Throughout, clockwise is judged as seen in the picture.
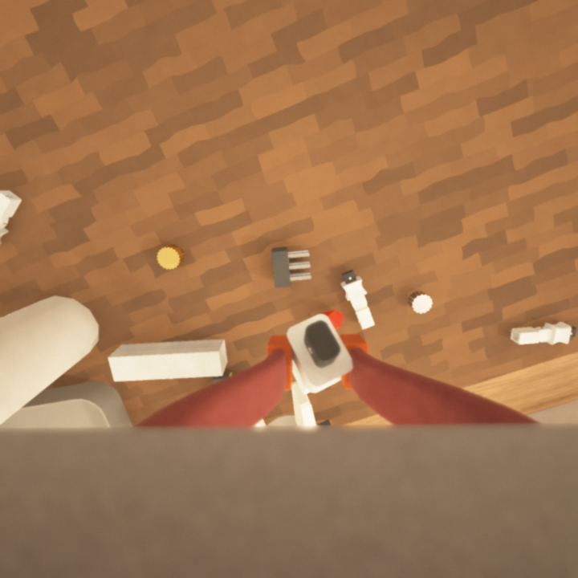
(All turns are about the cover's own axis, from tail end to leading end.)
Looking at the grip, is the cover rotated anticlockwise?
Yes
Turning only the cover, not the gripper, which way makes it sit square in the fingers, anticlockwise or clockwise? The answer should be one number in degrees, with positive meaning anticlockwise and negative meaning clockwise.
-26
